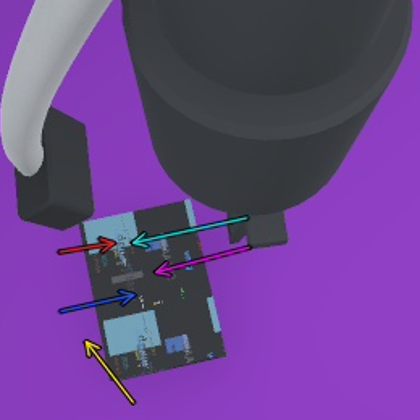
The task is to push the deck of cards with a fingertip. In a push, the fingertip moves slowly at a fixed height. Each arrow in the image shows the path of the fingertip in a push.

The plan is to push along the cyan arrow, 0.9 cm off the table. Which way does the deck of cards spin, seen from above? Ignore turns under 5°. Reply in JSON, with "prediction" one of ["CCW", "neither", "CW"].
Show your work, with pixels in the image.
The push goes from (246, 217) to (133, 242).
In the image, it goes mostly left.
The center of mass is at (153, 291).
The push's line passes above the center of mass.
Pushing left, above the center of mass, turns it counterclockwise.
Answer: {"prediction": "CCW"}
